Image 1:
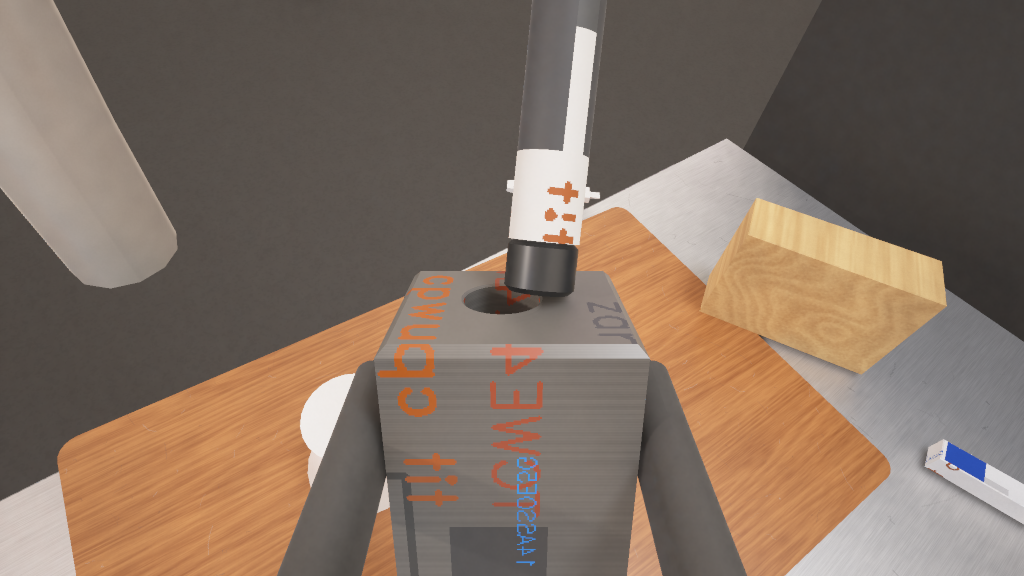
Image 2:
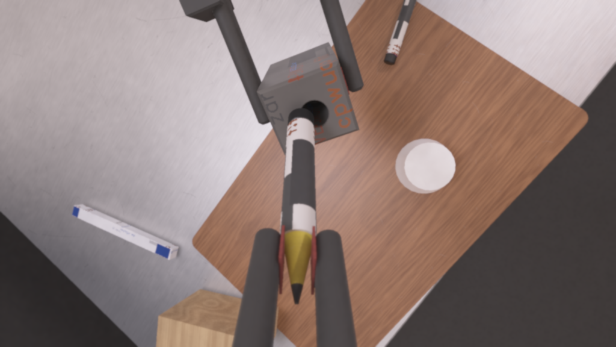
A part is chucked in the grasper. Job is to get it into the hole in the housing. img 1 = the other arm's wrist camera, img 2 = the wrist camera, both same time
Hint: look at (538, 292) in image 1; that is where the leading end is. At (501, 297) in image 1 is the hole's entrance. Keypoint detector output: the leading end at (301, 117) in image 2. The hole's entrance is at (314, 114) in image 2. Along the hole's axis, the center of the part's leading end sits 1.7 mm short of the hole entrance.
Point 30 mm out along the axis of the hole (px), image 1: (500, 136)
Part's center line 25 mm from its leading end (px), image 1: (552, 158)
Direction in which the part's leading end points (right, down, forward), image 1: [-0.10, 0.99, 0.11]
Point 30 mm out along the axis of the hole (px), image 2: (316, 136)
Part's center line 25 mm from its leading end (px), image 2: (300, 149)
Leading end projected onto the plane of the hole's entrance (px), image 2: (301, 116)
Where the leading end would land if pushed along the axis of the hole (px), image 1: (538, 300)
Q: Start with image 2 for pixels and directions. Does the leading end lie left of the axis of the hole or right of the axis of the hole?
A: Left
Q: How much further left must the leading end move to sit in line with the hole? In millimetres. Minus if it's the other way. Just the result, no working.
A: -7.0
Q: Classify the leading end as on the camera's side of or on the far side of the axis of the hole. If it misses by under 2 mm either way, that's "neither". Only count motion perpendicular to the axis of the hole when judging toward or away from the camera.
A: neither
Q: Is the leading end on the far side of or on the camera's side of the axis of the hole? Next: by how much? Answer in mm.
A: 1.1 mm to the far side
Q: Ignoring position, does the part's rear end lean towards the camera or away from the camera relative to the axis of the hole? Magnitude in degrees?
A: 16° away
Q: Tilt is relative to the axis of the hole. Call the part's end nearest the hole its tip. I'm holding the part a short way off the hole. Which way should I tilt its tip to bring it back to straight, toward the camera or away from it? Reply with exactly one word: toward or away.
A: away
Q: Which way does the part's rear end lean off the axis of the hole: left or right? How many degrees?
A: 1° left
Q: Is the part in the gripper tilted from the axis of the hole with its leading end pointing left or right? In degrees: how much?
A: 1° right
